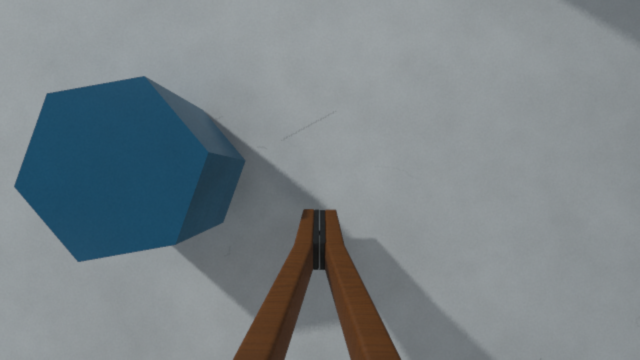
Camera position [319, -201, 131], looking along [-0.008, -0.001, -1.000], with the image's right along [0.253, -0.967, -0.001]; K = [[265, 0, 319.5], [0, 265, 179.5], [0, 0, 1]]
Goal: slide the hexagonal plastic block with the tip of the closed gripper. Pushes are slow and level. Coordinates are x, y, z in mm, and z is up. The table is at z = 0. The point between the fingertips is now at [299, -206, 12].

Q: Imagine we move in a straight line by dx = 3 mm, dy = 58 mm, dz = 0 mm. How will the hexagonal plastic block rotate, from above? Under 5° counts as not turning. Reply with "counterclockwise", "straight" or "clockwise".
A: straight
